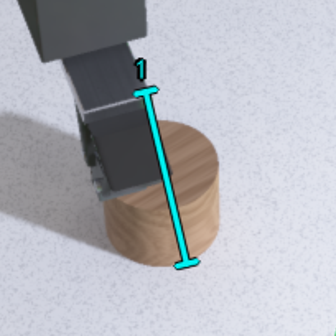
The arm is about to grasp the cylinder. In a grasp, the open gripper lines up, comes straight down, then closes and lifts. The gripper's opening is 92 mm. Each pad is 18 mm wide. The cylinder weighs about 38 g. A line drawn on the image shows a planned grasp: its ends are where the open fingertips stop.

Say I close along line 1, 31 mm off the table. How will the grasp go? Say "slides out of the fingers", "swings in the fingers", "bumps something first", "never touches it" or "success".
success
